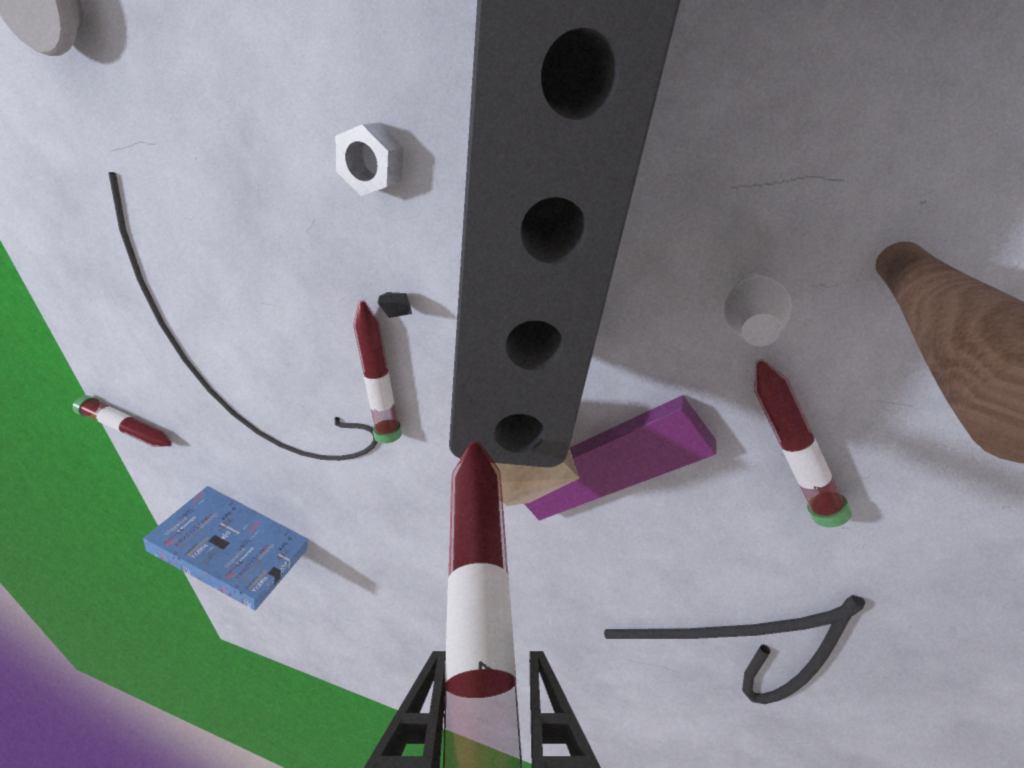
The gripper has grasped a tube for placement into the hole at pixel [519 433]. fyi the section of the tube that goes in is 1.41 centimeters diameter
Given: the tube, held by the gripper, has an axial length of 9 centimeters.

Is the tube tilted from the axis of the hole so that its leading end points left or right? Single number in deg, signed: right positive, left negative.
-4

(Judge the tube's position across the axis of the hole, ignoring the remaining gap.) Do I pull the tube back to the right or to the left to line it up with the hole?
right

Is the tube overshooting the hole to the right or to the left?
left

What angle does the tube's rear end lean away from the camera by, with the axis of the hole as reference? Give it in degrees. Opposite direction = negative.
4

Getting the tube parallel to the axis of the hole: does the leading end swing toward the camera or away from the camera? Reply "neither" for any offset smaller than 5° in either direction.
neither

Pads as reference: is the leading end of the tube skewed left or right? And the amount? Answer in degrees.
4° left

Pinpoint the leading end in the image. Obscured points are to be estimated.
(475, 444)

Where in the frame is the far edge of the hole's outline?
(518, 452)

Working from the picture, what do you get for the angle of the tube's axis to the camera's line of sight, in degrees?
45

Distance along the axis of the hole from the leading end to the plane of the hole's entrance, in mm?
4.5 mm

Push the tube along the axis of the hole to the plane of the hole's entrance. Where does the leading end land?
(476, 435)

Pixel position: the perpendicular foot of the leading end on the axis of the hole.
(519, 443)

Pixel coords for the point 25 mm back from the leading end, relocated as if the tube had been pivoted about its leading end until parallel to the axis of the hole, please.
(469, 508)
